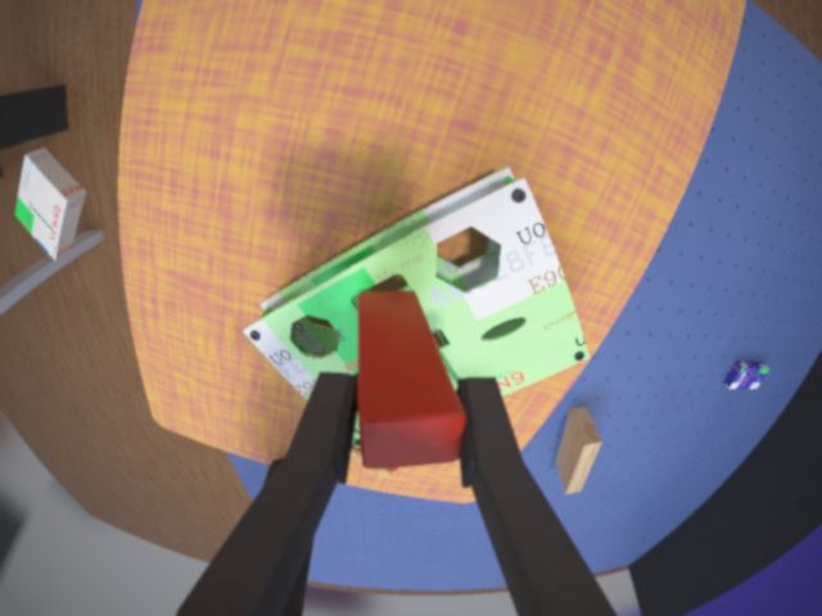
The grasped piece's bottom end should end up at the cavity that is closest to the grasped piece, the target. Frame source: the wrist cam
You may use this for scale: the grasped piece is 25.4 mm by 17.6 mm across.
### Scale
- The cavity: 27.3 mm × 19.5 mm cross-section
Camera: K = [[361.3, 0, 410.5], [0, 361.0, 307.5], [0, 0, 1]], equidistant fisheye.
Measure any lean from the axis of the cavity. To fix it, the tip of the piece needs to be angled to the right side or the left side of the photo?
It needs to be angled to the right side.
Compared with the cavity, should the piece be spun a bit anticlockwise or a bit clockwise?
anticlockwise
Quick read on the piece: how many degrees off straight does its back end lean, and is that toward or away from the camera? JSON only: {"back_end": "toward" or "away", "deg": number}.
{"back_end": "toward", "deg": 8.9}
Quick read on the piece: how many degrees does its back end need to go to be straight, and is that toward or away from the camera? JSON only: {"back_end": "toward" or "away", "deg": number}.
{"back_end": "away", "deg": 8.9}
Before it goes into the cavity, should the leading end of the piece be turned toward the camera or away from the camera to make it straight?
toward
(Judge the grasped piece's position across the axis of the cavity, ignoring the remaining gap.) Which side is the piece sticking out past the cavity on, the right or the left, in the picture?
right
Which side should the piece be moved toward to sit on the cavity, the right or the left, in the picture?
left
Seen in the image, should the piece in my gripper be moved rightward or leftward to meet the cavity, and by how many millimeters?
Leftward, 1.4 mm
